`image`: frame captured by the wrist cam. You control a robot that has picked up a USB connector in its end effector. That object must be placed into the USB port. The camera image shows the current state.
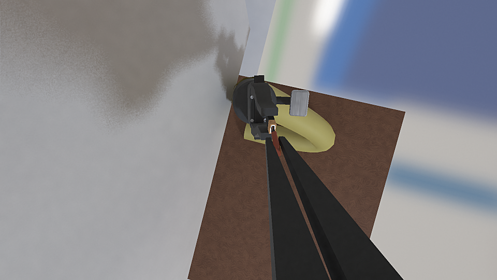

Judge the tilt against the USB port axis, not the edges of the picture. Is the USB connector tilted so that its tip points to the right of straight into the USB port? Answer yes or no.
yes
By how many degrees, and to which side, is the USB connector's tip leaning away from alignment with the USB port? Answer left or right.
4.4 degrees, right
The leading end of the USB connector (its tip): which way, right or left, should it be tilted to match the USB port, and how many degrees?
Left, 4.4°
